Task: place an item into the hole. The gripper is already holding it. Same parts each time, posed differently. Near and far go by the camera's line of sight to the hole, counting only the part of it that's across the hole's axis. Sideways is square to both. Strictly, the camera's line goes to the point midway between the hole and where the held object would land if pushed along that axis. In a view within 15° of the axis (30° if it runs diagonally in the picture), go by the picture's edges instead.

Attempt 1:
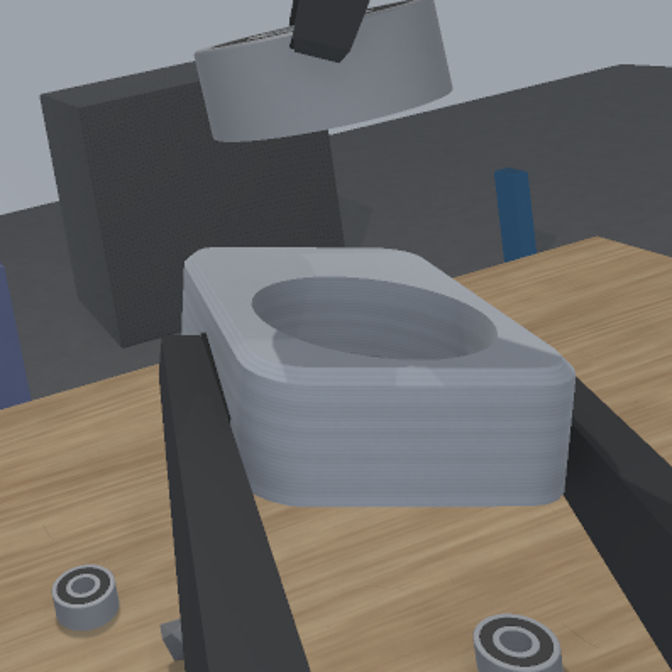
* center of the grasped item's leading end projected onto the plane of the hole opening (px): [317, 308]

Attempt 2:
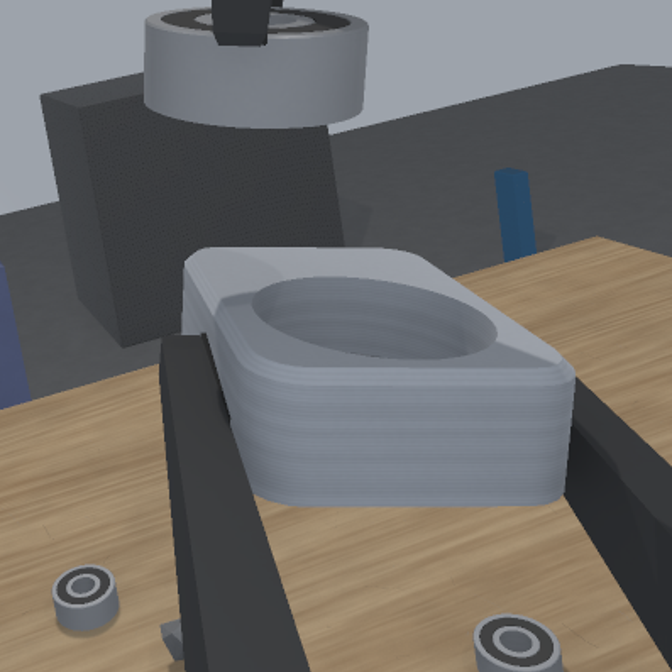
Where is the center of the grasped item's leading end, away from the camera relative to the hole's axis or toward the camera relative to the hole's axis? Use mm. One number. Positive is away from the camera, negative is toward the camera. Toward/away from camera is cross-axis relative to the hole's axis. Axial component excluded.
8.0
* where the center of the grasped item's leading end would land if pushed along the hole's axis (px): [242, 281]

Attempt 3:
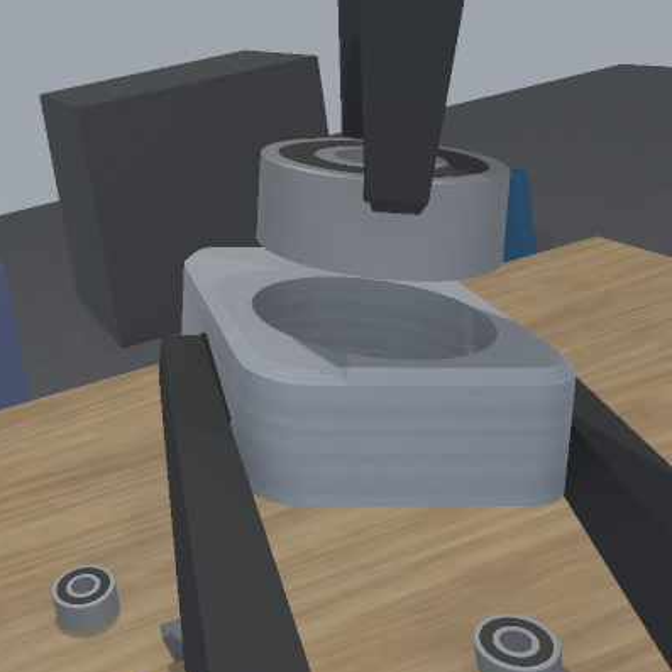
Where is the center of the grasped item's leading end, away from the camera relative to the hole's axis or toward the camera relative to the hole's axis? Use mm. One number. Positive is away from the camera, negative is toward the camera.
0.0
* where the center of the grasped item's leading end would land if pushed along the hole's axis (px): [369, 313]

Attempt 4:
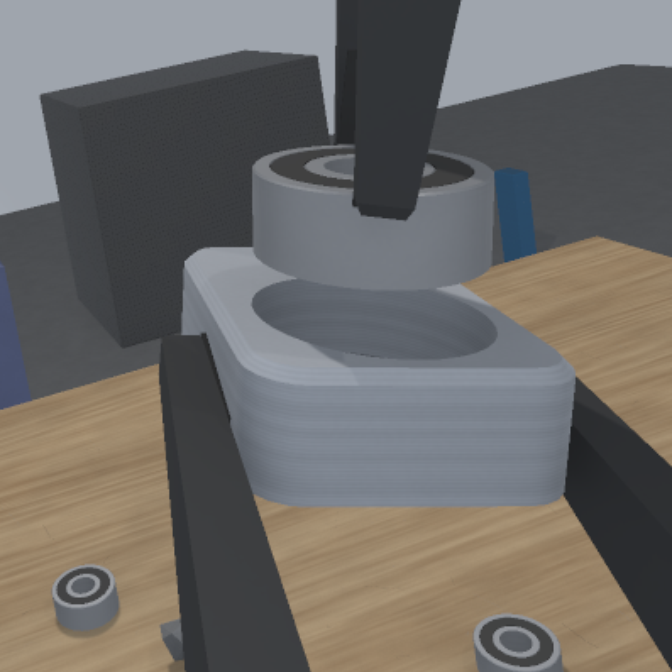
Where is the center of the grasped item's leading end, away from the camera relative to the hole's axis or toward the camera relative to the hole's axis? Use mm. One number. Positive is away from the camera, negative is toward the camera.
3.1
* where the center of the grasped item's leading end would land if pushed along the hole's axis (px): [364, 304]

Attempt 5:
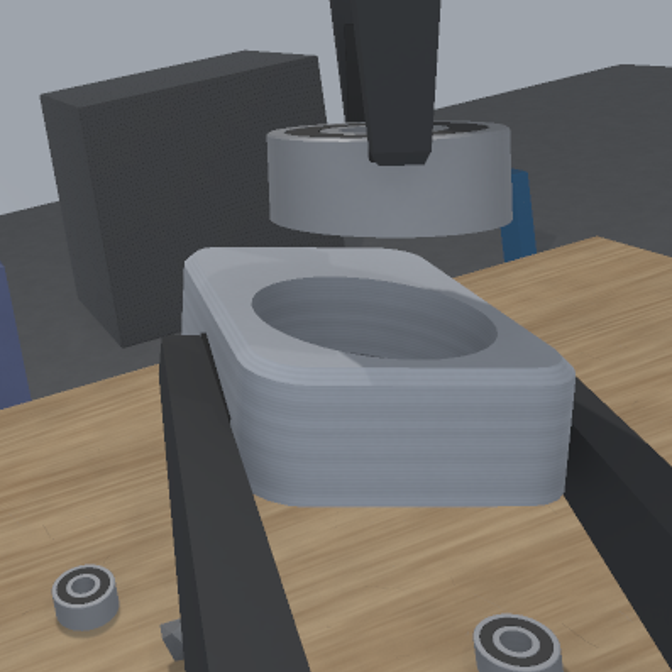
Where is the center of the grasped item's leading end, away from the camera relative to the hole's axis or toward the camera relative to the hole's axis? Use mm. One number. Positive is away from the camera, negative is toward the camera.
3.4
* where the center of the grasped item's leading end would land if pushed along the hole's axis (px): [380, 306]

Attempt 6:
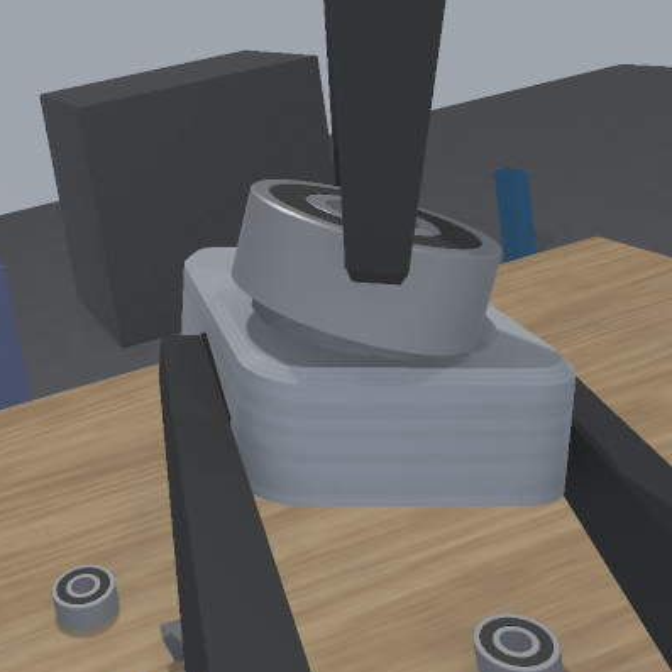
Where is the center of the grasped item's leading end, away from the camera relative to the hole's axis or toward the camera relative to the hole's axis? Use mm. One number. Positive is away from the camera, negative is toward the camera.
-6.1
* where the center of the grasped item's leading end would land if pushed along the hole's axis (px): [348, 326]

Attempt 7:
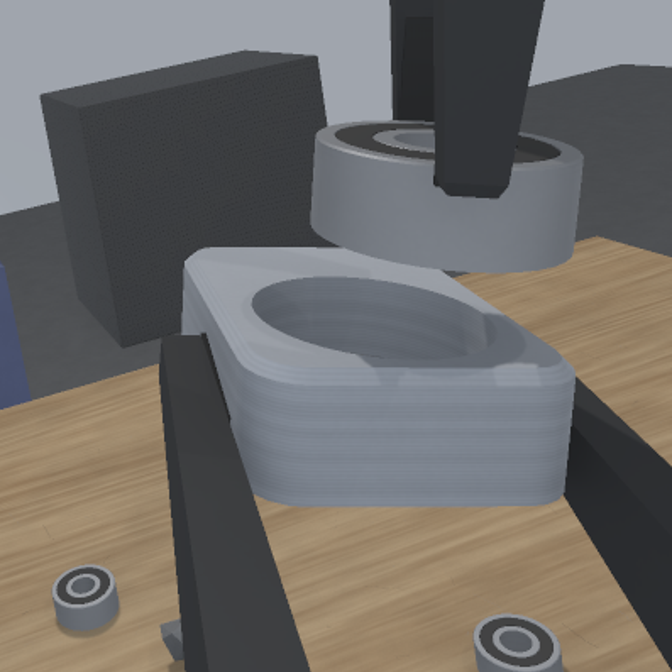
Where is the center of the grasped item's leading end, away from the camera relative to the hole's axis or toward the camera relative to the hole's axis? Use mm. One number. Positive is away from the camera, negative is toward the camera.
-2.4
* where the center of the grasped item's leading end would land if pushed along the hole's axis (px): [428, 327]

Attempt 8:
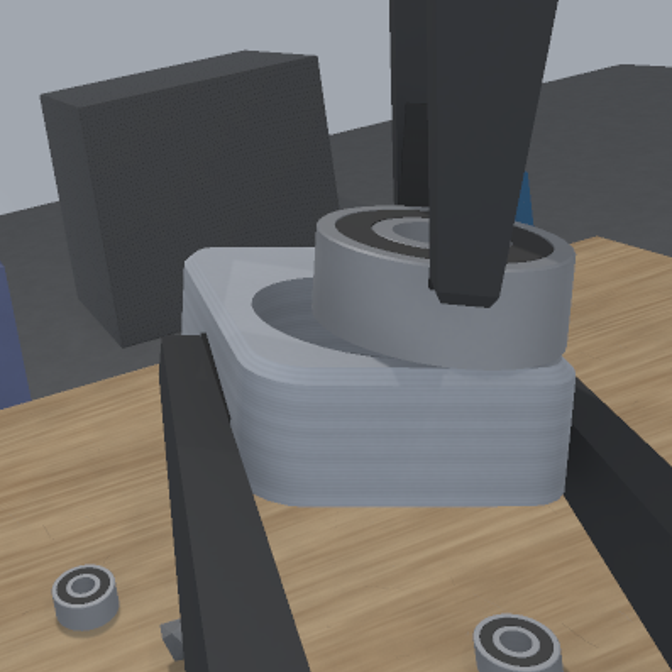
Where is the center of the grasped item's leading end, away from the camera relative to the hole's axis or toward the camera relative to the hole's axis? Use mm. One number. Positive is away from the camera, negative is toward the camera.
-0.3
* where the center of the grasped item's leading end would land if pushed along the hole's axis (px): [433, 322]
